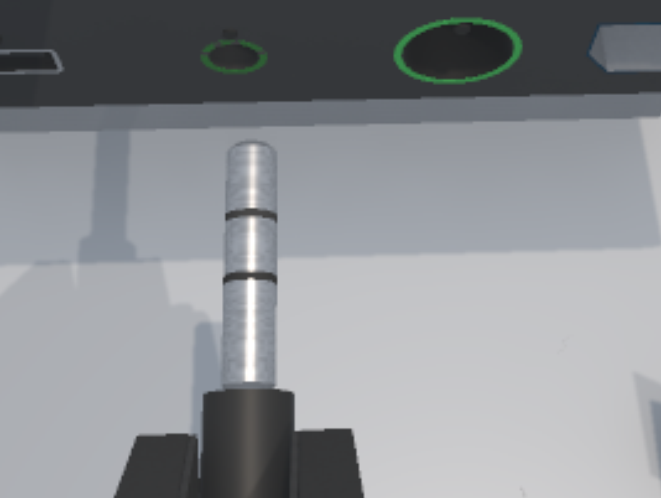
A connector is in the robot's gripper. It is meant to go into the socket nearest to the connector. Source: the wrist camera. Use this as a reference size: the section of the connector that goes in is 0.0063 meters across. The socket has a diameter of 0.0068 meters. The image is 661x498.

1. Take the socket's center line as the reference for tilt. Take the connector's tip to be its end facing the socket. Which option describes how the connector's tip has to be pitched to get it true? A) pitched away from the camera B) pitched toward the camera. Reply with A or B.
A
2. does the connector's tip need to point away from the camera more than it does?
yes
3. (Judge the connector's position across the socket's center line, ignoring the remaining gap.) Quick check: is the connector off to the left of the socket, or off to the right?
It's off to the right.
